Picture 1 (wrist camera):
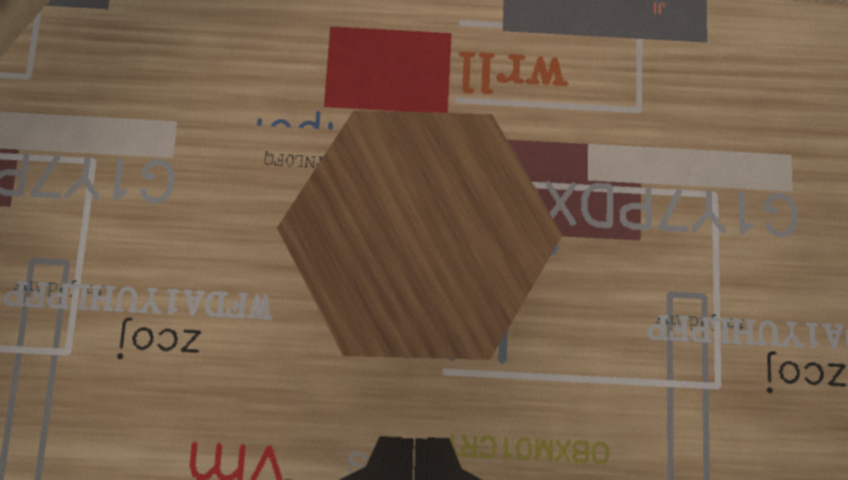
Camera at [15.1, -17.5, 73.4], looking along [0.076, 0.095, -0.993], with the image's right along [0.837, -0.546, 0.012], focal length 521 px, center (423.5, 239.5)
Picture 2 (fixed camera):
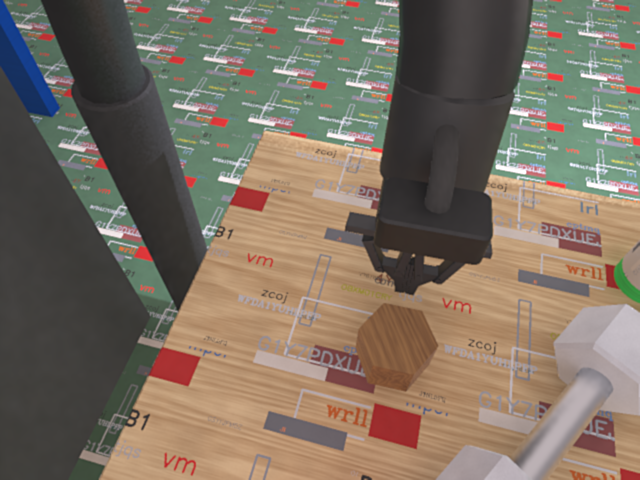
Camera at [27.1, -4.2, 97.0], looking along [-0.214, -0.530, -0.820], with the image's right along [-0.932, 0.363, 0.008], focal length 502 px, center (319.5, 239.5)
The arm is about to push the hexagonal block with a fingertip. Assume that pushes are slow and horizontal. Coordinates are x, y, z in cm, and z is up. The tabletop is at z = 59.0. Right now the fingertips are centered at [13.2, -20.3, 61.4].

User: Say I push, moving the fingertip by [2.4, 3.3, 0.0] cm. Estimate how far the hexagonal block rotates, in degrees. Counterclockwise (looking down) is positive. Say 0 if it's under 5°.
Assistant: 0

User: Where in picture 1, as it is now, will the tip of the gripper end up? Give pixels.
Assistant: [422, 279]

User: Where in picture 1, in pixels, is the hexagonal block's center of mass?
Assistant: [419, 242]
